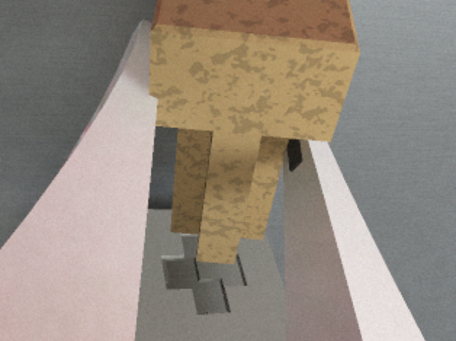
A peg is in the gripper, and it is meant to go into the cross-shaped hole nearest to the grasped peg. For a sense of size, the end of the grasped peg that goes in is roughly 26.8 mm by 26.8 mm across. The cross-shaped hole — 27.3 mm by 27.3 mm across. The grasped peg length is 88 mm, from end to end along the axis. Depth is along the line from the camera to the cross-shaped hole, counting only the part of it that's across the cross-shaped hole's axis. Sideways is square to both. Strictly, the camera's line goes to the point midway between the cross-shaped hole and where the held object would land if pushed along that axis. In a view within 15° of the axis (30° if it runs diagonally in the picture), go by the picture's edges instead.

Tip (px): [217, 219]
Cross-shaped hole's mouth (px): [204, 270]
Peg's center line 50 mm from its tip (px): [236, 105]
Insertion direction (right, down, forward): [-0.38, 0.77, 0.51]
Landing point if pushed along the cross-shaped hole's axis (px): [191, 261]

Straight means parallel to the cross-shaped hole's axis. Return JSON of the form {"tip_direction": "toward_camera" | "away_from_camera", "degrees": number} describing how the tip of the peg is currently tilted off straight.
{"tip_direction": "away_from_camera", "degrees": 12}

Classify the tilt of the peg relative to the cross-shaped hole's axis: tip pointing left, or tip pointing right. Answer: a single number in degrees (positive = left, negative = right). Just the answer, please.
-12

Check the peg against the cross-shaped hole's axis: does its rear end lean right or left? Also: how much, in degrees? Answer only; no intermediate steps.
Left, 12°

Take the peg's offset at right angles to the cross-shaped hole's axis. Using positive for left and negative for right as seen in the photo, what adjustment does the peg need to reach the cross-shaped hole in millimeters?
-4.9 mm

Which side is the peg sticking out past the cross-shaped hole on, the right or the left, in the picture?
left

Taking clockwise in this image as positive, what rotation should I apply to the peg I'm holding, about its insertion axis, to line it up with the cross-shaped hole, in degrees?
-16°

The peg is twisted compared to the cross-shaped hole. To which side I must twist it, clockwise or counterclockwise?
Counterclockwise

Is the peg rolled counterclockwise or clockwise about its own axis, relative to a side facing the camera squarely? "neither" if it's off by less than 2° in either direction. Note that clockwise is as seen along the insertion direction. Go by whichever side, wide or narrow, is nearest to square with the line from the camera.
Counterclockwise
